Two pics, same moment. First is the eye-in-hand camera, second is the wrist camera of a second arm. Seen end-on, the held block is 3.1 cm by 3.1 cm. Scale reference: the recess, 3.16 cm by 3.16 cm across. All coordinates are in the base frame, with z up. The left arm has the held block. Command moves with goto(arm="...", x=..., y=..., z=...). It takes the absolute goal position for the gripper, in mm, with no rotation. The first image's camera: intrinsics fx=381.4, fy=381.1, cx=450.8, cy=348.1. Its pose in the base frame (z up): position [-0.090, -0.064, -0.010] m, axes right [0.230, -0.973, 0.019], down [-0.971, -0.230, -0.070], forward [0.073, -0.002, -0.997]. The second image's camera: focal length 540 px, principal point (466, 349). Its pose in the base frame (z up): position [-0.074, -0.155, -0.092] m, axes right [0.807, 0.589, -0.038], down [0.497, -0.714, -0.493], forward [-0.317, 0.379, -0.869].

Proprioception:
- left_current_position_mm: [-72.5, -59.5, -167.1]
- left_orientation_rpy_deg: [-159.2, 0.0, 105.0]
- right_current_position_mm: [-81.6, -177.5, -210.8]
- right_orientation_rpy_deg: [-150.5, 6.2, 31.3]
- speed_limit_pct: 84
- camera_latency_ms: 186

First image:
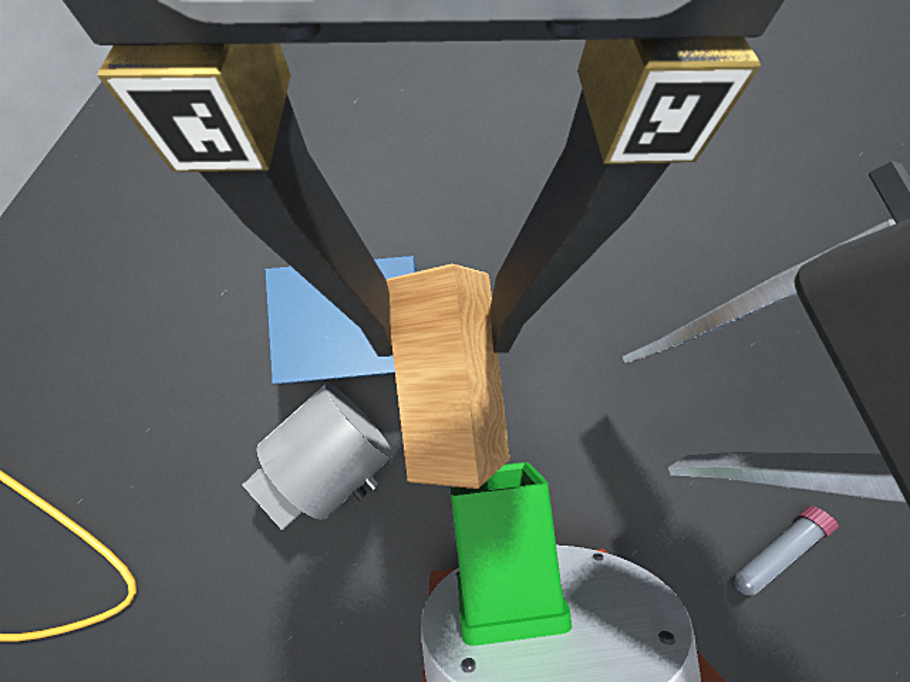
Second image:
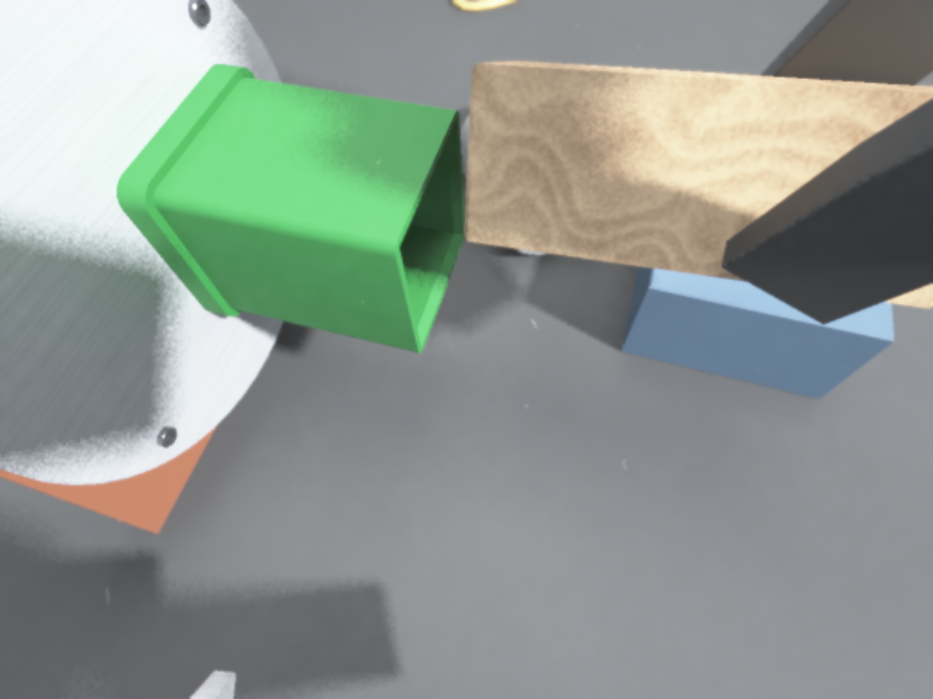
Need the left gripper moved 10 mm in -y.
goto(arm="left", x=-72.5, y=-69.5, z=-167.1)

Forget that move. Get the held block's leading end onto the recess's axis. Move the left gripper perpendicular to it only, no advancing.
goto(arm="left", x=-67.5, y=-73.2, z=-181.9)
